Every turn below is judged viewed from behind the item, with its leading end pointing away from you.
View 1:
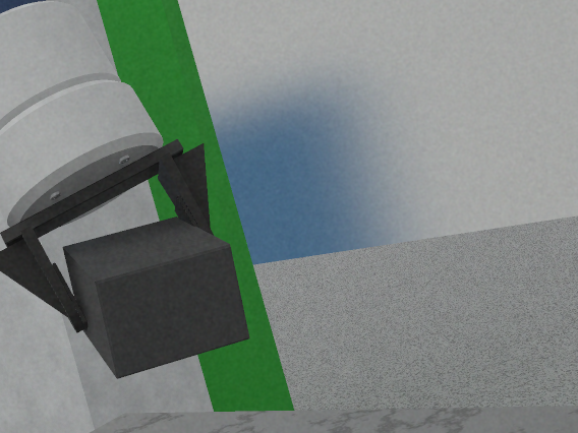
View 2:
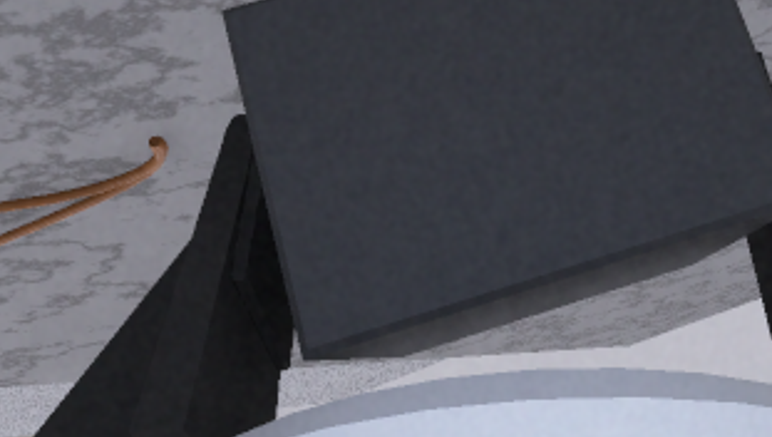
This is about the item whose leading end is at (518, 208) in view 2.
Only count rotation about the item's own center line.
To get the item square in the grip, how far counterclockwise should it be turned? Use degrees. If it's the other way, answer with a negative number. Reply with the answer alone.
-13.8
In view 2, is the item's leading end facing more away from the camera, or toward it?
Away
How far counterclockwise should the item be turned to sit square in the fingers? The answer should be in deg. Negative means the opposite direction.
-13.8
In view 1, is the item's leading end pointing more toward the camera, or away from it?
Toward
